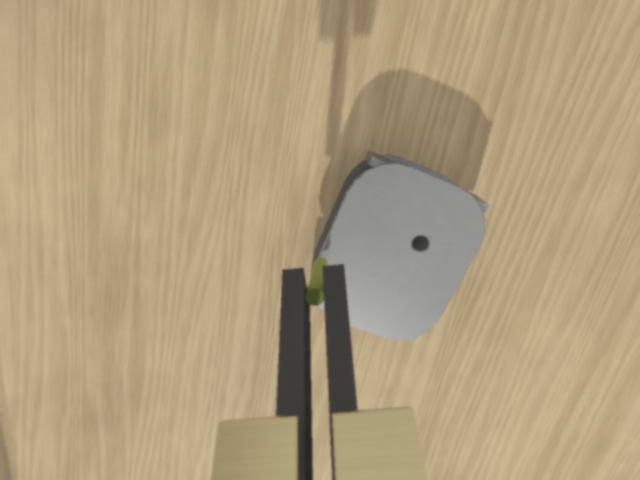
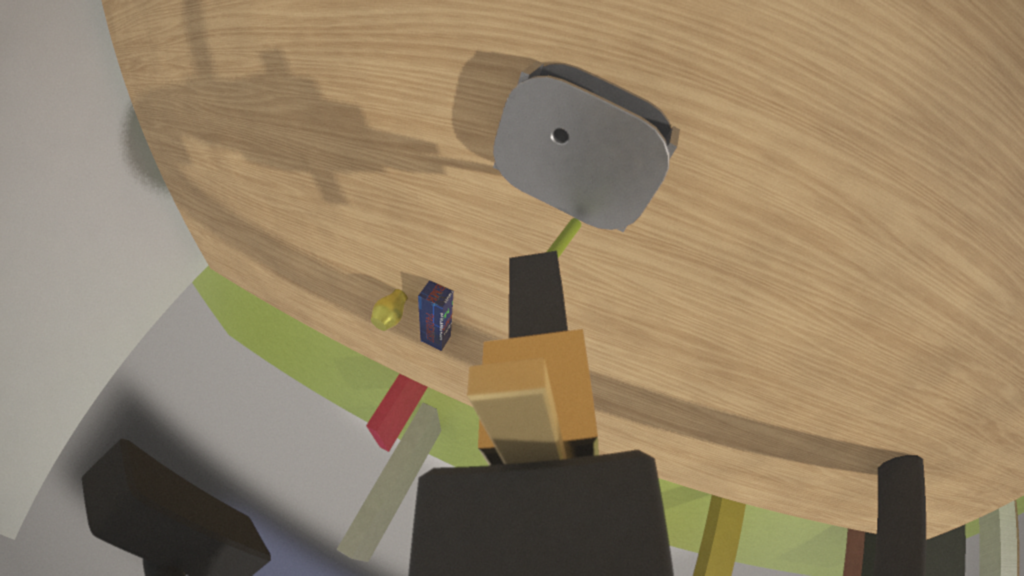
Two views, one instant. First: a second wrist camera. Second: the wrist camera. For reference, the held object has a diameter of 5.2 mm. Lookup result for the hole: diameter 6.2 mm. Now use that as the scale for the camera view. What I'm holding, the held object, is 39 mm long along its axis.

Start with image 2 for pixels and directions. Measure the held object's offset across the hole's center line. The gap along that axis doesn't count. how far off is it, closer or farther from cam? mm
farther, 29 mm

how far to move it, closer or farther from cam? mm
closer, 29 mm

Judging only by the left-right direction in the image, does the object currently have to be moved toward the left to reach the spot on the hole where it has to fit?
Yes

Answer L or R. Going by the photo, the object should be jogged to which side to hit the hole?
L

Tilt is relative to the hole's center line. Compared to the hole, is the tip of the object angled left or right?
Right.

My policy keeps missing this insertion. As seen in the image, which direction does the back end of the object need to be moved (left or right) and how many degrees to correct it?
Right, 7 degrees

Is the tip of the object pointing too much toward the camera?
Yes

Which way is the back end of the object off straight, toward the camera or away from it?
Away from the camera, by 6°.
